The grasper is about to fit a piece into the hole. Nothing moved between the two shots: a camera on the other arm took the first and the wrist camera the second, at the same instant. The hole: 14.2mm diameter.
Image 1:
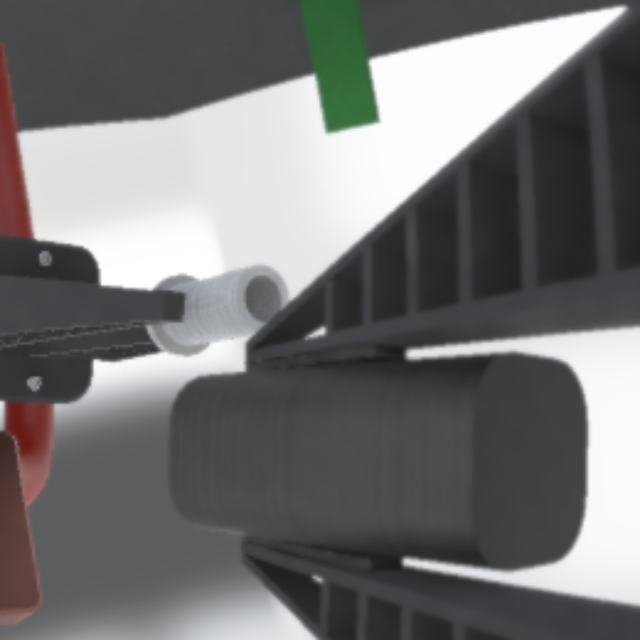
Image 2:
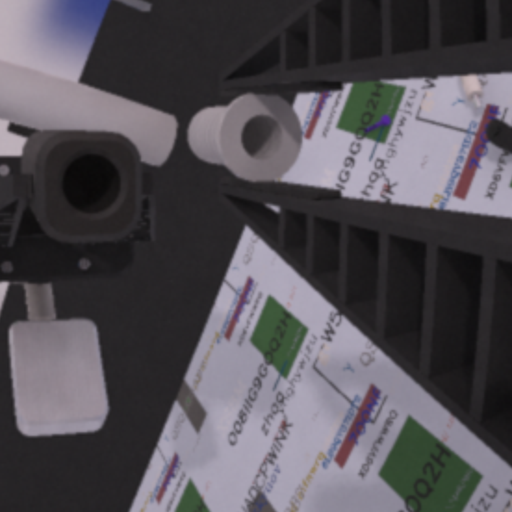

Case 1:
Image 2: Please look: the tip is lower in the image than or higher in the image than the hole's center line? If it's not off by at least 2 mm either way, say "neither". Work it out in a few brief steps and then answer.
Tip at (214, 135), hole at (92, 184)
Gap along the axis ≈ 5.8 mm
Pushed straight in, it lands at (206, 134)
Its miss has a component of 47.8 px toward the top of the picture
Scale that way ≈ 4.18 px/mm
Offset = 47.8 / 4.18 = 11.4 mm
Answer: higher
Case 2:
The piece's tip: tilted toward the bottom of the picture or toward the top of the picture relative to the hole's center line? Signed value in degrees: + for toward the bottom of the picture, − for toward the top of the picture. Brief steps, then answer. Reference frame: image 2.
Tip at (214, 135)
20 mm back along its center line: (246, 136)
If it were straight, that would be at (247, 136)
The difference has a component of 0.2 px toward the bottom of the picture
At about 4.79 px/mm, that's 0.2 / 4.79 = 0.0 mm
Its back end leans asin(0.0 / 20) = 0° that way
Answer: 0
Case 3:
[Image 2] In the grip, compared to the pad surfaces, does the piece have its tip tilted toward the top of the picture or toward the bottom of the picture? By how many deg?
0 deg
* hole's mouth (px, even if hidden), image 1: (230, 449)
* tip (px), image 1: (263, 298)
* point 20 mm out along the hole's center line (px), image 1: (167, 447)
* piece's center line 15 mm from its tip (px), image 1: (216, 308)
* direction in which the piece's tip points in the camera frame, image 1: [0.64, 0.01, -0.77]
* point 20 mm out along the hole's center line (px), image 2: (108, 193)
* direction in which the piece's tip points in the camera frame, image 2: [-0.38, -0.02, 0.92]
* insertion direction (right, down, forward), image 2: [-0.39, -0.02, 0.92]
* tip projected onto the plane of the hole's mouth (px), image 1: (283, 295)
